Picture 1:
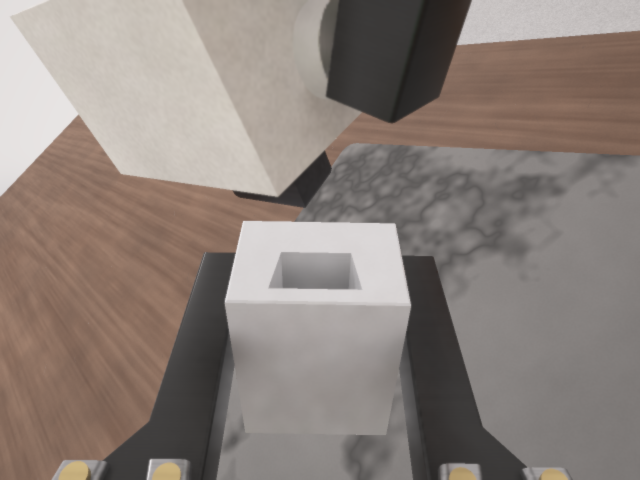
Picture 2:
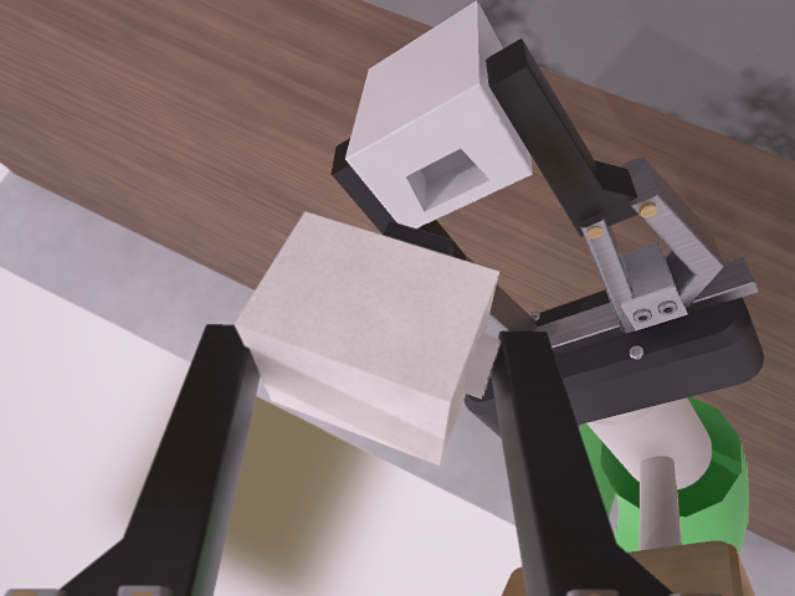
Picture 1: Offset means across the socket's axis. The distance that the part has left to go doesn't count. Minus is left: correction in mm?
6 mm
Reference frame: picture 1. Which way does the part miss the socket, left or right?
left
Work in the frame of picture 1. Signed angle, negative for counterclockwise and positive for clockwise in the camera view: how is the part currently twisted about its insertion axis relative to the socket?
36°
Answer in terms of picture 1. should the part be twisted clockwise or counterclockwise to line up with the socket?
counterclockwise
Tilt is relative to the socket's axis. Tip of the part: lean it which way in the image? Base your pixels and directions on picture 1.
Left
